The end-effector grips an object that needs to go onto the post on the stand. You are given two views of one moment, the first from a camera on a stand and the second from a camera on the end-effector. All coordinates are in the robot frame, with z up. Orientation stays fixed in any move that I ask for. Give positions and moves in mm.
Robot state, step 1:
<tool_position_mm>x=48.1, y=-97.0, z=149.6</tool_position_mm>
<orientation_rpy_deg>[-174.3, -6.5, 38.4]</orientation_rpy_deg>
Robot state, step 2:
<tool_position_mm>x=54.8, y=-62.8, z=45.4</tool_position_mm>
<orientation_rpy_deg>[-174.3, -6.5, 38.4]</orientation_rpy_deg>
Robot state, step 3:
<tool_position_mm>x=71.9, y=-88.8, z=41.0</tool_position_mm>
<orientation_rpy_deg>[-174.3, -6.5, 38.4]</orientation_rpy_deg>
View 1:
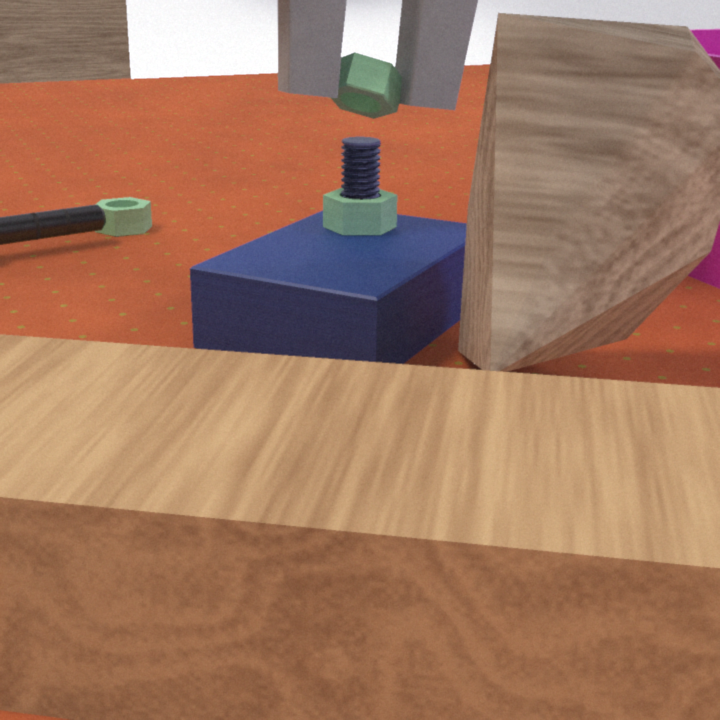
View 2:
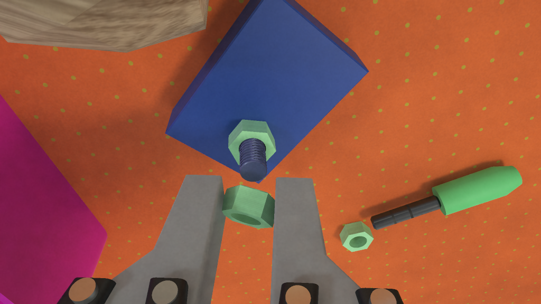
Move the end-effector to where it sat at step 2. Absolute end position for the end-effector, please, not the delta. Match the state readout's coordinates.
x=54.8, y=-62.8, z=45.4
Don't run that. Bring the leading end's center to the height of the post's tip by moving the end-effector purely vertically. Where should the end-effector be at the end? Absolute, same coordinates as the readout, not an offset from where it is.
x=71.9, y=-88.8, z=34.2
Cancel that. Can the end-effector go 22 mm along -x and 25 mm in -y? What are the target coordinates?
x=49.9, y=-113.8, z=41.0
